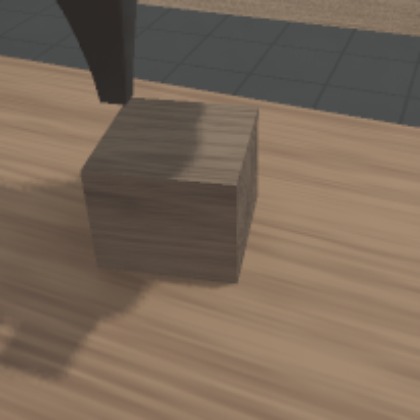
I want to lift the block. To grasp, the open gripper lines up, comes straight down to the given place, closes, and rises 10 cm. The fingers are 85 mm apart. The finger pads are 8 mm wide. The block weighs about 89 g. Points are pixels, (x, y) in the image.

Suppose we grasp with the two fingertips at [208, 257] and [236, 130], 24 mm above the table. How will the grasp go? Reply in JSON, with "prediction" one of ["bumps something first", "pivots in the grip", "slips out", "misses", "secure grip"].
{"prediction": "secure grip"}
